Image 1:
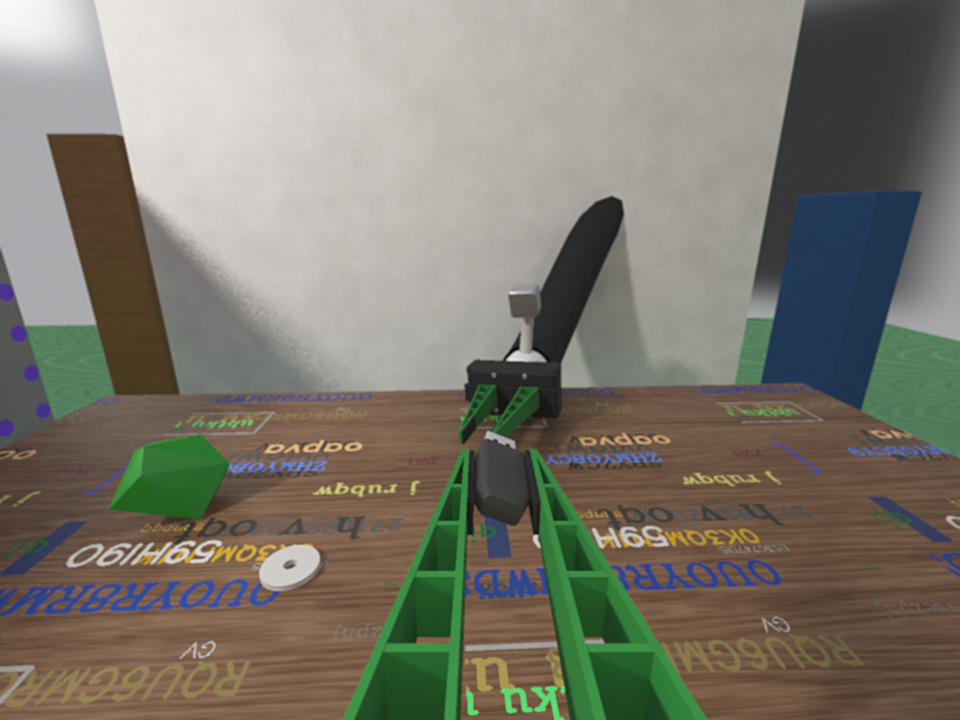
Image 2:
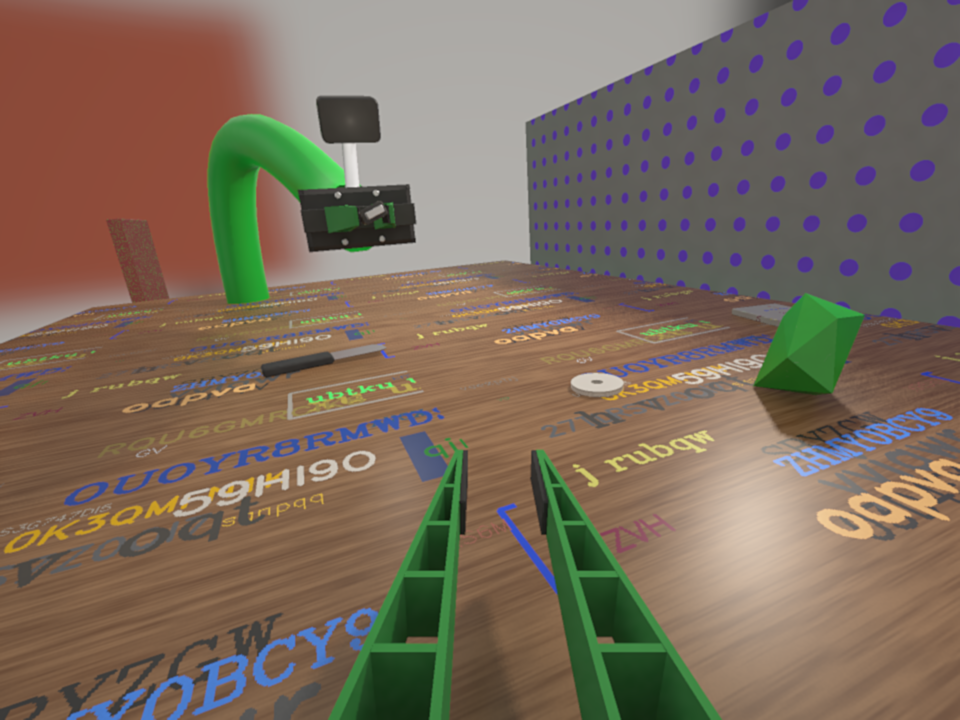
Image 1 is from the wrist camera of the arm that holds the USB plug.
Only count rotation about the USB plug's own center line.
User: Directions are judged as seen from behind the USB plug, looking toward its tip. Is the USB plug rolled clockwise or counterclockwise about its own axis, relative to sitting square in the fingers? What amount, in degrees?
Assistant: 22° clockwise
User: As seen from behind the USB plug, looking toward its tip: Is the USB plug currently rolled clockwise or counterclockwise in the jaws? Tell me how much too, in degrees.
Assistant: 22° clockwise
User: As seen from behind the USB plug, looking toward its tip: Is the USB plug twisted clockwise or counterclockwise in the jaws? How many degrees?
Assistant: 22° clockwise
